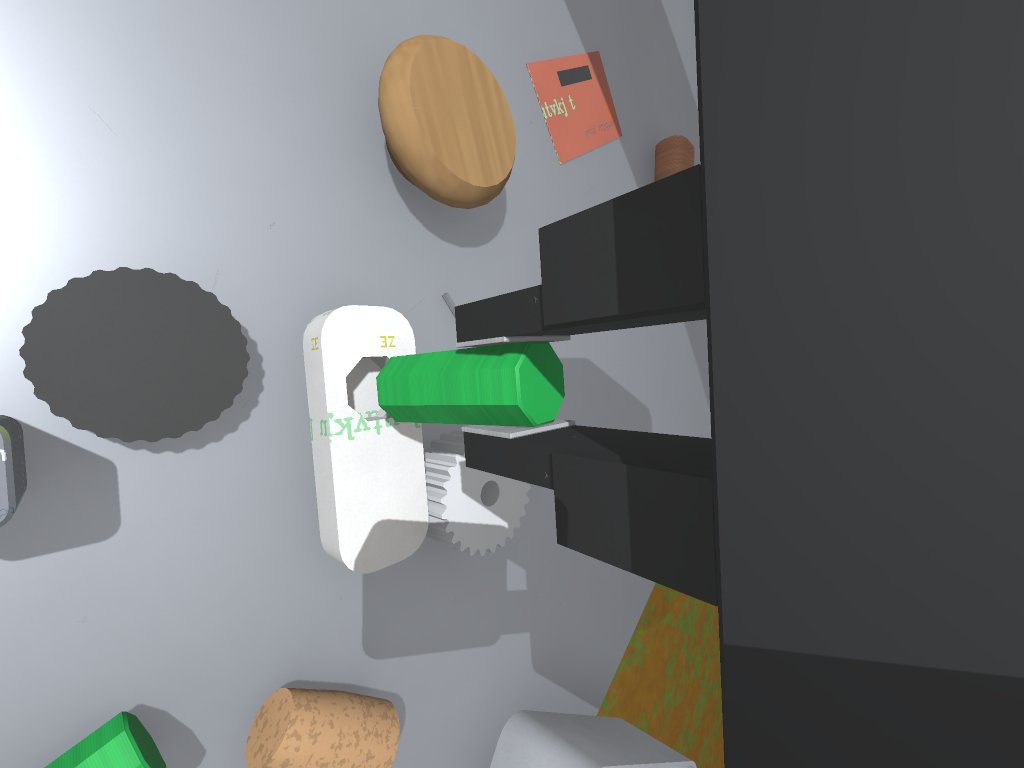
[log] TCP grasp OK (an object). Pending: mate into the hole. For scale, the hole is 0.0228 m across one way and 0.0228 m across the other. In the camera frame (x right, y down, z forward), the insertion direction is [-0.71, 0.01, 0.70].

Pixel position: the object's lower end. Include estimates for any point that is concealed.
(403, 388)
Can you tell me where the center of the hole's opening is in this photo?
(377, 388)
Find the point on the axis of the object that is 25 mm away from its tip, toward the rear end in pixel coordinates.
(454, 386)
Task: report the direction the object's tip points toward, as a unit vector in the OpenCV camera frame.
[-0.79, 0.03, 0.61]
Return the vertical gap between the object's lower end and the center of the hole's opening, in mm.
13
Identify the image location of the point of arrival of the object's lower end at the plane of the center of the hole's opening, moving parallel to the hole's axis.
(384, 388)
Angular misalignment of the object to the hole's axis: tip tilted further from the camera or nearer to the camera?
Nearer
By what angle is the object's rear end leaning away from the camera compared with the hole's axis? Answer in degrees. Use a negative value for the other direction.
6.7
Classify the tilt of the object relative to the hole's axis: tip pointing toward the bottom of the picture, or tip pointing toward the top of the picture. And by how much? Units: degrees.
1.0° down
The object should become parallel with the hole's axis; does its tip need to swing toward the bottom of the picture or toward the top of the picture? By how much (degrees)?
1.0° up
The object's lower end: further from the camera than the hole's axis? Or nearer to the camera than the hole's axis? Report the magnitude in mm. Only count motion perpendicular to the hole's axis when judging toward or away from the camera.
3 mm further
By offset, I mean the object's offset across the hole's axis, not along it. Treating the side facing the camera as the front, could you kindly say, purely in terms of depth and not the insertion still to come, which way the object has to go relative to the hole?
Toward the front
